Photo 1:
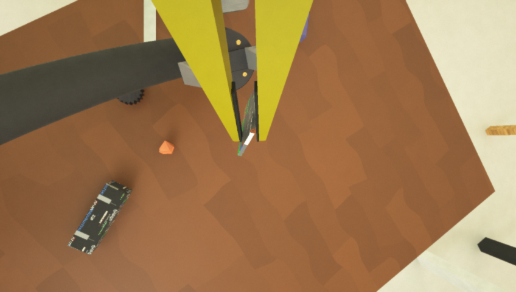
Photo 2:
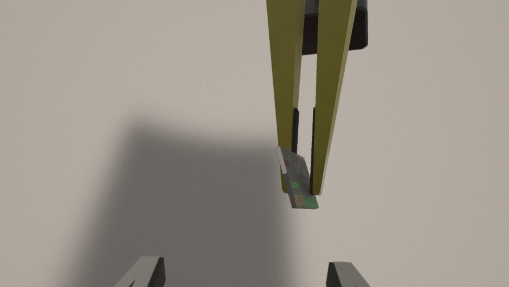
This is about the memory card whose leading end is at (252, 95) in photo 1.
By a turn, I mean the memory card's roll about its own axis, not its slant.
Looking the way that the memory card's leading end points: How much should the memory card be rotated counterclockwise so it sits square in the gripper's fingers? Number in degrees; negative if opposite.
+19

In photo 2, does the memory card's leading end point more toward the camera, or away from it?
toward
